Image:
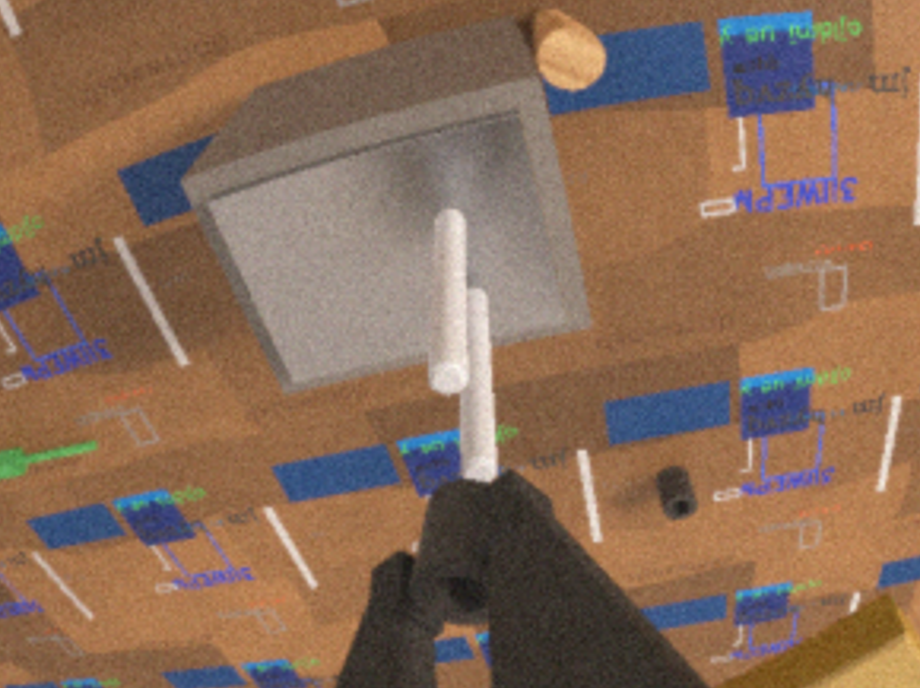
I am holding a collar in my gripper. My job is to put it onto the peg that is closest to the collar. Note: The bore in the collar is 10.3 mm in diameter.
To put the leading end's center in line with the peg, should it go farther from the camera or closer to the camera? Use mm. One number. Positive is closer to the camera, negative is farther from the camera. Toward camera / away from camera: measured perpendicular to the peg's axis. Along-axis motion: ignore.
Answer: 2

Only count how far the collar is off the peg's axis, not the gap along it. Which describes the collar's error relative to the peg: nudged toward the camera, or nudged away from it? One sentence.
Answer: It's nudged away from the camera.

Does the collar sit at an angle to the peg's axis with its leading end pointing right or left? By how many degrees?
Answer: right, 7°
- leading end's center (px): x=472, y=511
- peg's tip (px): x=479, y=474
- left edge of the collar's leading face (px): x=427, y=509
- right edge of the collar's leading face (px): x=517, y=514
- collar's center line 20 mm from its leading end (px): x=460, y=591
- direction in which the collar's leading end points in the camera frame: [0.12, -0.70, 0.70]
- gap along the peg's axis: 9 mm
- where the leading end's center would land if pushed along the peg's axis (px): x=471, y=480
